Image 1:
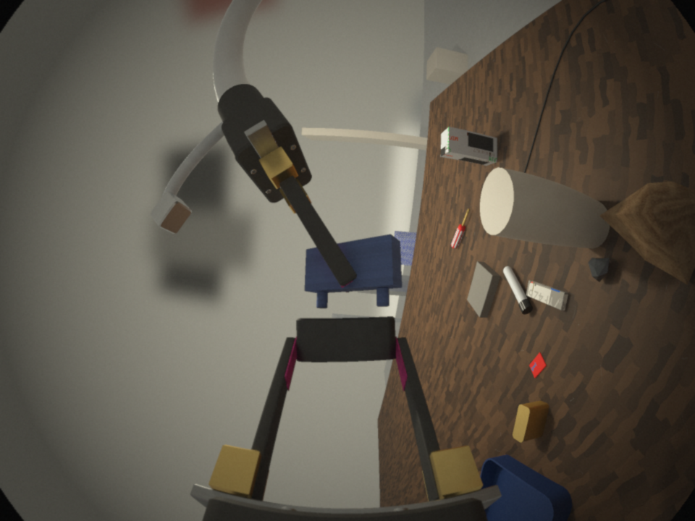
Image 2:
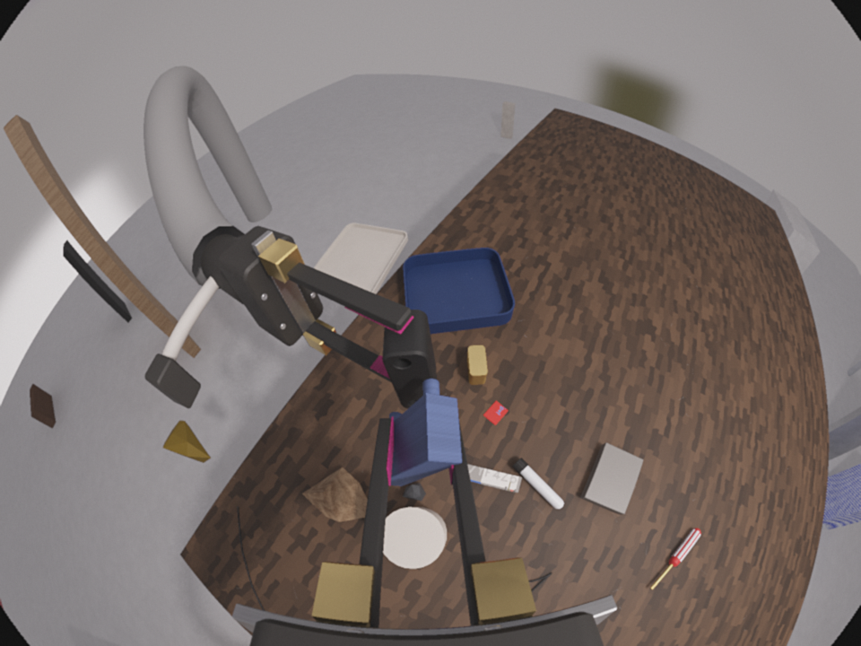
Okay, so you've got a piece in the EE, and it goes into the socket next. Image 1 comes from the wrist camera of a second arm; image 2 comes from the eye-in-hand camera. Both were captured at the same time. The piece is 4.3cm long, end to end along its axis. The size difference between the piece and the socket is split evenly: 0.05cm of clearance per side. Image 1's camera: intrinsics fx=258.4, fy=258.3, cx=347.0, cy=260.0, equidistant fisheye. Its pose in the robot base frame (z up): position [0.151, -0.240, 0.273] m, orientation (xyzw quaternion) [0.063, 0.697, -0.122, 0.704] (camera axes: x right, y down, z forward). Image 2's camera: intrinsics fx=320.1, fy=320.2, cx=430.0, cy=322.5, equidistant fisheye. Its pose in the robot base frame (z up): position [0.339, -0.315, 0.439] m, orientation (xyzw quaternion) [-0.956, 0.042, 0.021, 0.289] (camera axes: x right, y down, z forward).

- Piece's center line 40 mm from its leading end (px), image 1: [350, 249]

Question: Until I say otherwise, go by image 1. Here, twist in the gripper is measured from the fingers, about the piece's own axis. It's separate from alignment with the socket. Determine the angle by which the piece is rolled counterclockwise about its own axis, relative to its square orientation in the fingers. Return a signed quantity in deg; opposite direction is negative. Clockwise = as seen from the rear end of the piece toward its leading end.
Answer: -26
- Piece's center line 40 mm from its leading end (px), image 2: [412, 470]
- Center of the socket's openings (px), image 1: [345, 317]

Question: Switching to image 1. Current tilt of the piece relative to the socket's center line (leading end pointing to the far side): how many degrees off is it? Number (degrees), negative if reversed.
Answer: 0
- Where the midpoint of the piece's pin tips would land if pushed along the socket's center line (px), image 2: [411, 388]

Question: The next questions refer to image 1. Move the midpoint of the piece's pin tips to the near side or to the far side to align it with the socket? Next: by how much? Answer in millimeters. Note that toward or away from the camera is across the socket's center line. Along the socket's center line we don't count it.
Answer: Near side, 1 mm
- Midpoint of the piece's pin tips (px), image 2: [411, 399]
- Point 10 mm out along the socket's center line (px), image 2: [409, 402]
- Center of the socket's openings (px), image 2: [409, 386]

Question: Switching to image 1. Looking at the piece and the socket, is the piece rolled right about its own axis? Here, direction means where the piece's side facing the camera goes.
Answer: No
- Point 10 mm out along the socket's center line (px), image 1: [344, 302]
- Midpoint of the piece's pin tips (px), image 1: [350, 307]
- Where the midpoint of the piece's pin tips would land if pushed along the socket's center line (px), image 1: [350, 317]
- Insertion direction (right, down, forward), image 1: [0.02, 0.97, -0.23]

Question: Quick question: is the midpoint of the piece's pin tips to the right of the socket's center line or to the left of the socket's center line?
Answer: Right

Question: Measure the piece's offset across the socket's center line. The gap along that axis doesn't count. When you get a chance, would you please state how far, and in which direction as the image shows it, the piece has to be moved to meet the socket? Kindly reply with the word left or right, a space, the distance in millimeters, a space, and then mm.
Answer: left 4 mm
